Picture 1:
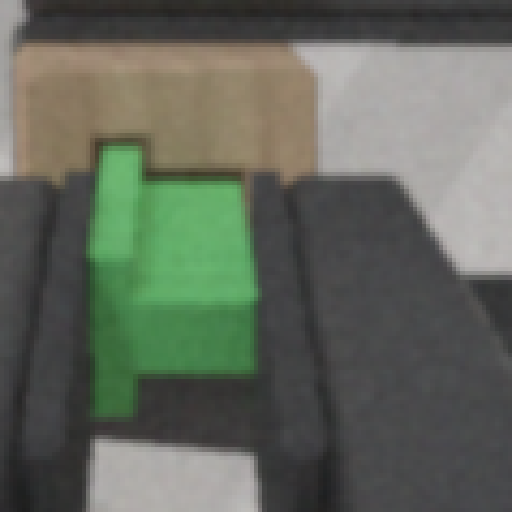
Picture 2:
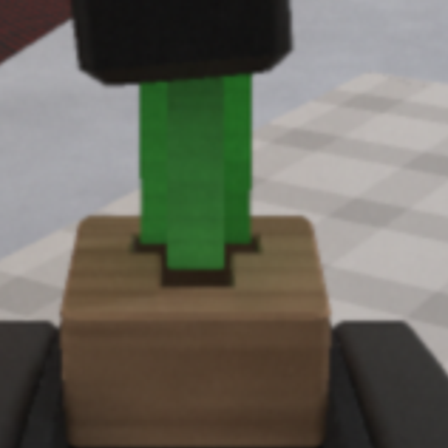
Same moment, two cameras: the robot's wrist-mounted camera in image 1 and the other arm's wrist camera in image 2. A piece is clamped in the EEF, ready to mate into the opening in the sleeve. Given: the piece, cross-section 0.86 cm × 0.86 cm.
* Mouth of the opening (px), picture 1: [171, 211]
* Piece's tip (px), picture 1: [172, 213]
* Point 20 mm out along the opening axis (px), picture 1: [209, 294]
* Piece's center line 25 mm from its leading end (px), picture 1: [172, 323]
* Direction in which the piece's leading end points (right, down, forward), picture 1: [0.03, -0.18, 0.98]
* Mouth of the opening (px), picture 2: [195, 259]
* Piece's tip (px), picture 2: [195, 252]
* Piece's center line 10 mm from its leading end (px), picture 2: [195, 124]
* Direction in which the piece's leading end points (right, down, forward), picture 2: [0.00, 0.95, 0.30]
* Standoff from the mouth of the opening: 0.6 mm
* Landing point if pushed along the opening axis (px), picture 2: [195, 259]
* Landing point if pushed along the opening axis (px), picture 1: [171, 211]
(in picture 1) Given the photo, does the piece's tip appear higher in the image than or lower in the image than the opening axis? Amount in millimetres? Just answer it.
0.0 mm
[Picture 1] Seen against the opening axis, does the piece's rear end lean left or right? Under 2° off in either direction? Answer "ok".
Left
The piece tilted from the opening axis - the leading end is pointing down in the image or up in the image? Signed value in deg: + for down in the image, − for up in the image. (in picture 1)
0
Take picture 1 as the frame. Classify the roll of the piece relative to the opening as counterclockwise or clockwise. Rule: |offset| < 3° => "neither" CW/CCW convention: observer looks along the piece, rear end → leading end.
neither
